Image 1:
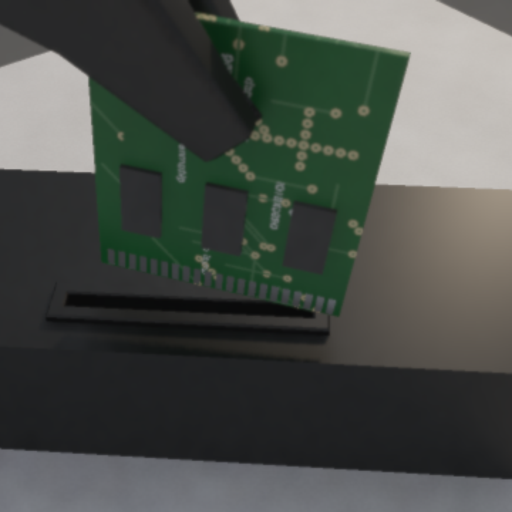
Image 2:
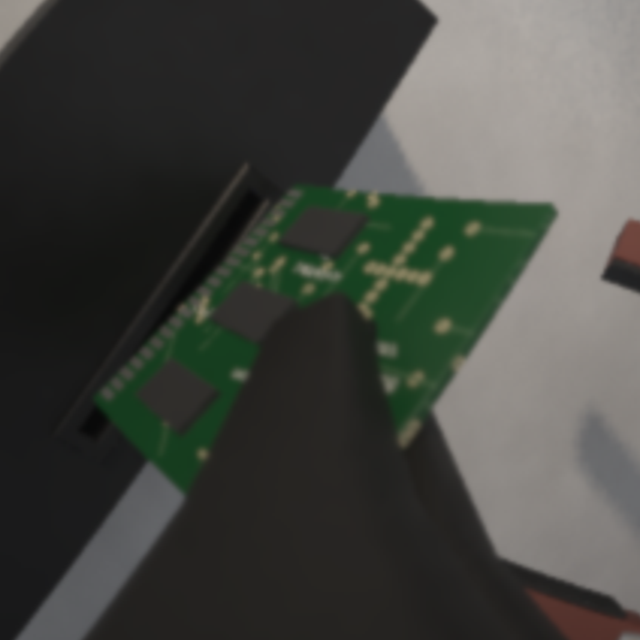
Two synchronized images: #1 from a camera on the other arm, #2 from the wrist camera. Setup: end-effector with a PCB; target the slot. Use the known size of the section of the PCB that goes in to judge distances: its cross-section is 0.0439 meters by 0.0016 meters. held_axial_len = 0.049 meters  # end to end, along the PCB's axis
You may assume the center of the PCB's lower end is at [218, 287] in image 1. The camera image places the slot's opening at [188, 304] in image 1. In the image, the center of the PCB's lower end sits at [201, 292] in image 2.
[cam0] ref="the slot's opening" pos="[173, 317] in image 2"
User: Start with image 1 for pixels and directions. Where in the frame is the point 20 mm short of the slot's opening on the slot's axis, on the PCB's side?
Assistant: [185, 218]
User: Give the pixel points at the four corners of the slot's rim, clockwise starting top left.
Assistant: [67, 292], [313, 304], [314, 317], [63, 304]
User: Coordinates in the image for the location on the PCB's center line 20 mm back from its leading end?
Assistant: [227, 198]
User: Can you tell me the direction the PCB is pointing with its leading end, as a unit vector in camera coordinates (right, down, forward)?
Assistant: [-0.06, 0.65, 0.76]
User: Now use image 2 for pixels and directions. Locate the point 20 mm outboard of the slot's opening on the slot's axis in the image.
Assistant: [229, 361]
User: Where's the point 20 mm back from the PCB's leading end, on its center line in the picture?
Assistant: [272, 324]
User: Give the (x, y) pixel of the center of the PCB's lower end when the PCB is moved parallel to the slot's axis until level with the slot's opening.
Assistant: [191, 285]
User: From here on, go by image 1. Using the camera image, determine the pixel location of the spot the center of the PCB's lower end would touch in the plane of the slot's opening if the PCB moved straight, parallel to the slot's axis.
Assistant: [218, 303]
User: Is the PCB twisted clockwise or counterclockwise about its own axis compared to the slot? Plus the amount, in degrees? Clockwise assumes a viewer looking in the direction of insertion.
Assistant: 11 deg clockwise
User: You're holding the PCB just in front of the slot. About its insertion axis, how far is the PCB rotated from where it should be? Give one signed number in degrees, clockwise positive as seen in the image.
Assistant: +11°
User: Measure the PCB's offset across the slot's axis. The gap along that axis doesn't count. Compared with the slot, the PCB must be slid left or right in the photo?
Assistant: Left
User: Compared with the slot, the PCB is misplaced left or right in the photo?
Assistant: Right
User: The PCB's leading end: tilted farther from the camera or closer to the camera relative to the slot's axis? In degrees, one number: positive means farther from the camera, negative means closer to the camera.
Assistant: 1
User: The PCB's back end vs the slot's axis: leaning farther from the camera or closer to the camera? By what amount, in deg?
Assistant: 1 deg closer
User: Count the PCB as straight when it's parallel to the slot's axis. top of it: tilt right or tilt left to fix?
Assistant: left
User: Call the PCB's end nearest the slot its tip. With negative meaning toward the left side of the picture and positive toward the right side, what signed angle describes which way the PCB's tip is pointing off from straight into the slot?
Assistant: -4°
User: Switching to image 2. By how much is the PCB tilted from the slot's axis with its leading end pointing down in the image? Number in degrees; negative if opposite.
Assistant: 2
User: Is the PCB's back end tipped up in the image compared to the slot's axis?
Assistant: Yes
